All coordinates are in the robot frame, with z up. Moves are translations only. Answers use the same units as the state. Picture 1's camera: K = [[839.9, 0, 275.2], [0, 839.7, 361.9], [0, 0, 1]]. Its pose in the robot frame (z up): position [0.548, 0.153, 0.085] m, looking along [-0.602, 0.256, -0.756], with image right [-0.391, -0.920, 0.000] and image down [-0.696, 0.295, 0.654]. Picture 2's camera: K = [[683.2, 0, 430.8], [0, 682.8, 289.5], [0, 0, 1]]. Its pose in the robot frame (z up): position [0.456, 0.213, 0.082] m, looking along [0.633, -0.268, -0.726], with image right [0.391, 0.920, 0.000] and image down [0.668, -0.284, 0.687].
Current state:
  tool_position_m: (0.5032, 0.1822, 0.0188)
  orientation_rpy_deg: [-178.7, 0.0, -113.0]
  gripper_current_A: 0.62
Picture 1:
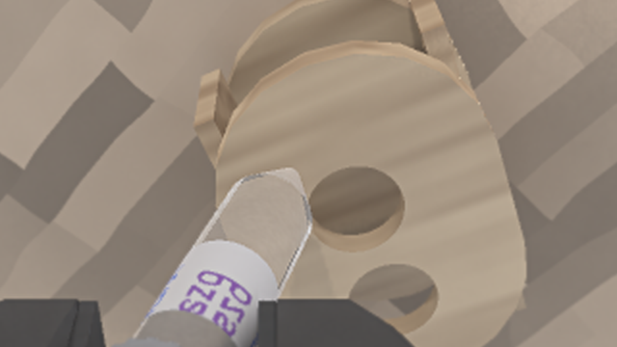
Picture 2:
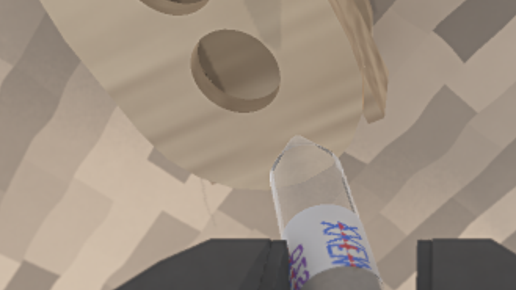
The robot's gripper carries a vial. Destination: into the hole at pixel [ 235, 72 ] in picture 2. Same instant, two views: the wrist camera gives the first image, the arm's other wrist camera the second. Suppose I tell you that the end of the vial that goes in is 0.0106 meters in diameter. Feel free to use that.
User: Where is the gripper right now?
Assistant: (0.5032, 0.1822, 0.0188)

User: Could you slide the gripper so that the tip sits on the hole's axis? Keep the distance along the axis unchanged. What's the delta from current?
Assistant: (-0.0115, -0.0052, 0.0000)

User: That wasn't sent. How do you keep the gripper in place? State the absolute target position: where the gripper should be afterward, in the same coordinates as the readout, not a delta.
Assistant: (0.5032, 0.1822, 0.0188)
